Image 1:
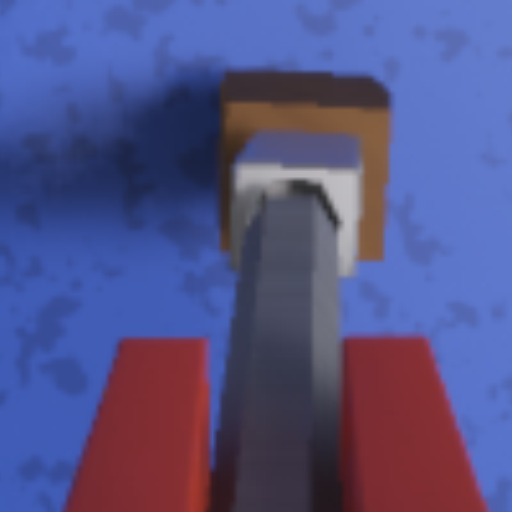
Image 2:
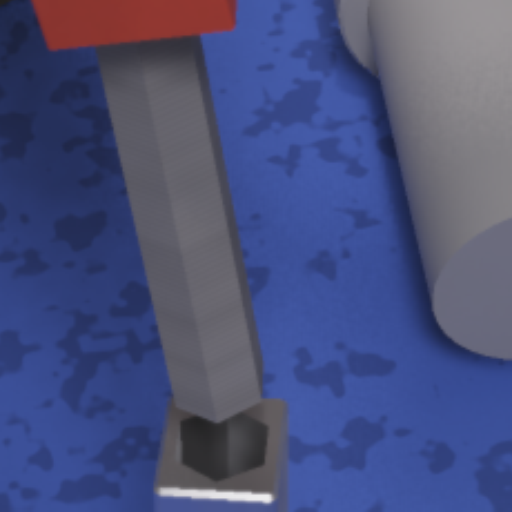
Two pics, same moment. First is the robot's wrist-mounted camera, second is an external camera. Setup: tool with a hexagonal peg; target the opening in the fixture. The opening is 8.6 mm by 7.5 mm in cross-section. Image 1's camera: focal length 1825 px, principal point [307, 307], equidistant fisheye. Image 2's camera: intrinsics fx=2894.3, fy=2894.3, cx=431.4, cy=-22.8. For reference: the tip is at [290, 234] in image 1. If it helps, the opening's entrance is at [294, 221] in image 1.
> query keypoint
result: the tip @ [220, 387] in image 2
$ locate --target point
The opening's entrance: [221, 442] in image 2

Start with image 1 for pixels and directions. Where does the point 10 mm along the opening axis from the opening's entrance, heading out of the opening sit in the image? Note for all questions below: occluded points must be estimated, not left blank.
[289, 240]
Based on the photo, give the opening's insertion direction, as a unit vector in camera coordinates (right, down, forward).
[0.04, -0.21, 0.98]
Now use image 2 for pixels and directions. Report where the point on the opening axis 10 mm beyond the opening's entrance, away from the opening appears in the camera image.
[220, 359]
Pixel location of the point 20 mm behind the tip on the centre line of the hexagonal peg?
[184, 214]
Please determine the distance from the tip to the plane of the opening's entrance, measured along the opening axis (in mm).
6.7
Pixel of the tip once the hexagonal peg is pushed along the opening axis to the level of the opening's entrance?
[221, 442]
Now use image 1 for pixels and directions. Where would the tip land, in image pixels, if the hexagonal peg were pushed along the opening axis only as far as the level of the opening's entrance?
[294, 221]
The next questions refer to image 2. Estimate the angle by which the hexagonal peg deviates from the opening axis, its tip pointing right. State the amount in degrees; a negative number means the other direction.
7
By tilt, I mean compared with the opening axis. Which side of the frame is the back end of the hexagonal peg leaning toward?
Left
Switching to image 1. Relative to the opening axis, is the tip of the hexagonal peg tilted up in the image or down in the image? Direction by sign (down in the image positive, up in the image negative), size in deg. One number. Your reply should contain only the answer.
-7
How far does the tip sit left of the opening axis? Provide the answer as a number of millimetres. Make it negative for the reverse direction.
0.0
